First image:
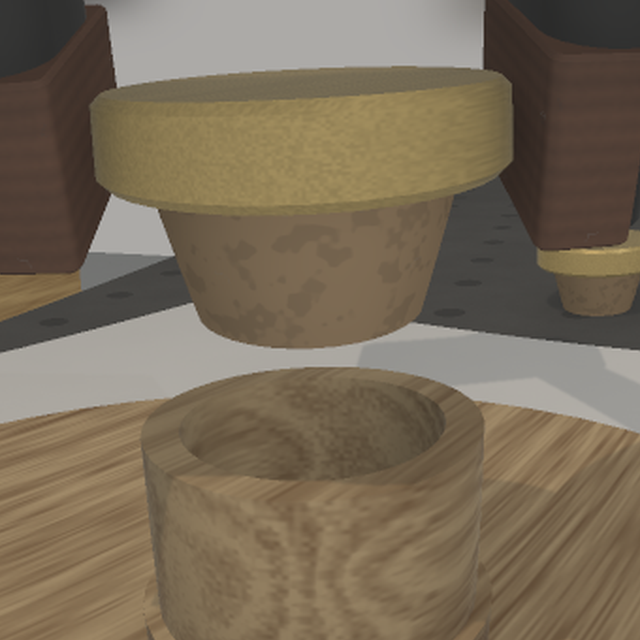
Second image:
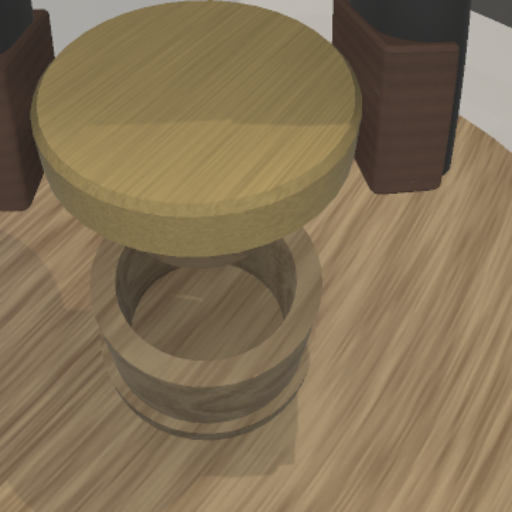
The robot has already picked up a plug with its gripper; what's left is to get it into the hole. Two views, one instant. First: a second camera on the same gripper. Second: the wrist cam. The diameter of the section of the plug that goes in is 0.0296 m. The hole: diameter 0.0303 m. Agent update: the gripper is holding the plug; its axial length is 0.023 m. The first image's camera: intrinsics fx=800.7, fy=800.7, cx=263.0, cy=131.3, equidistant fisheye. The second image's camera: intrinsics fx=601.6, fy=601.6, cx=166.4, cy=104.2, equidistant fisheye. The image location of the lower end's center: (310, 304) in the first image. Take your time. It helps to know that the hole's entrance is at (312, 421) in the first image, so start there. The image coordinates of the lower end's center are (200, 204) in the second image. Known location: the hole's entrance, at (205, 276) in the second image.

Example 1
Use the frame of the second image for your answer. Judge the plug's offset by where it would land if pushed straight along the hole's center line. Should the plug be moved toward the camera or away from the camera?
toward the camera
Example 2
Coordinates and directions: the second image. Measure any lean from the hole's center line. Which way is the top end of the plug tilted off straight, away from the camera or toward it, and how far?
Away from the camera, 6 degrees
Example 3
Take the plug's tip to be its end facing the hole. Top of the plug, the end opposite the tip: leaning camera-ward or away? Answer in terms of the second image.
Away
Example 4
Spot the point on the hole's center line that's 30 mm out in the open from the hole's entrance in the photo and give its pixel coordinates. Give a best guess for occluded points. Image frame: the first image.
(301, 158)
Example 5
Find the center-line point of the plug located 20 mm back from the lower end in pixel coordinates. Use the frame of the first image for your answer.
(301, 113)
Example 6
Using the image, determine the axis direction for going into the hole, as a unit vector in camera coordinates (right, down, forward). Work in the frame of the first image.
[0.05, 1.00, 0.03]
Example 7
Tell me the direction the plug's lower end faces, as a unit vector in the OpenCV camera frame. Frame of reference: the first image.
[0.06, 0.99, 0.13]
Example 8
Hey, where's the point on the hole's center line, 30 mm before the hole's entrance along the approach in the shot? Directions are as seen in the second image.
(200, 163)
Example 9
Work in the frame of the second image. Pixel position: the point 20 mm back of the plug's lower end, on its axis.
(195, 101)
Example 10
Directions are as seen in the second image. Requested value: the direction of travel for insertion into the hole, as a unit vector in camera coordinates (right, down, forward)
[0.07, 0.70, 0.71]
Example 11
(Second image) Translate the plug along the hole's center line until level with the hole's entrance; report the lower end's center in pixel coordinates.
(203, 254)
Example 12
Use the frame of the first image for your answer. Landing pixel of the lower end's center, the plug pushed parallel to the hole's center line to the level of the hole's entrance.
(315, 436)
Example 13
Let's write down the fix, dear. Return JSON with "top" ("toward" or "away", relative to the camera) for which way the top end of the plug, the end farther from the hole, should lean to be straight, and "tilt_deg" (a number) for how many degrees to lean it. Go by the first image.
{"top": "away", "tilt_deg": 6}
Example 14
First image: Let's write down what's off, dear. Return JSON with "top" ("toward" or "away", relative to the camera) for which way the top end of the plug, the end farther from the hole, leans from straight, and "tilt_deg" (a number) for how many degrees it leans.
{"top": "toward", "tilt_deg": 6}
